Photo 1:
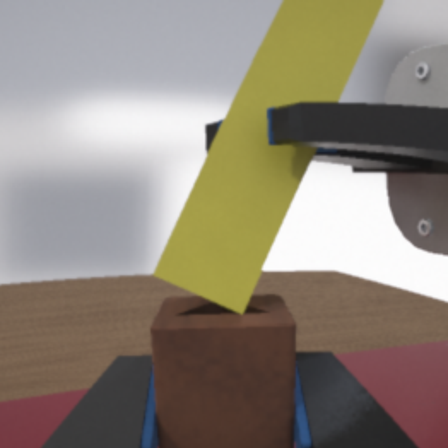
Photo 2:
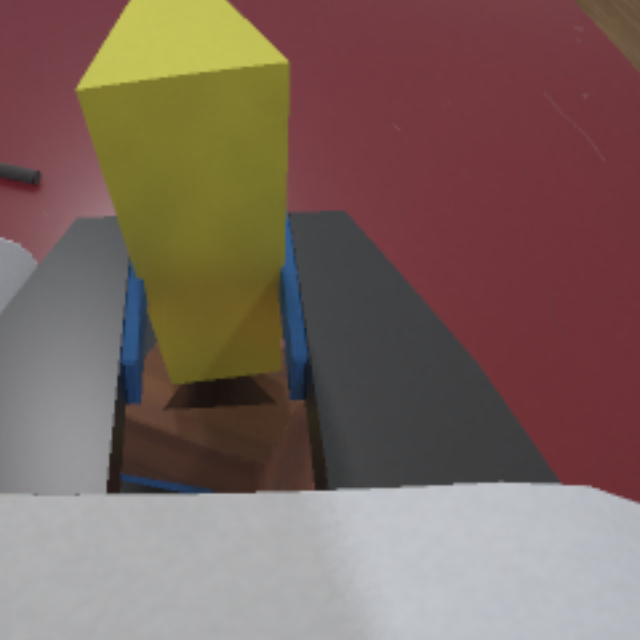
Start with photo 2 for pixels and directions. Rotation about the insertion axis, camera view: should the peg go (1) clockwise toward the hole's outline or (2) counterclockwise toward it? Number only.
1
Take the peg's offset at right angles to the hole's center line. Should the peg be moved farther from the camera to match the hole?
No
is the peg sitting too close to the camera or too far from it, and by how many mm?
too far from the camera, 4.9 mm
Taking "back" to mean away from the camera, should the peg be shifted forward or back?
forward
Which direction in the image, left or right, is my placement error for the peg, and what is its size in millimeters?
Right, 0.9 mm
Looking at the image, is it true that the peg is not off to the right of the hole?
No
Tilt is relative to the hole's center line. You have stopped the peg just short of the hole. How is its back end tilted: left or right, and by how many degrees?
Left, 2°
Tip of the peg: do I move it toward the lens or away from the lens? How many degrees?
Toward the lens, 28°
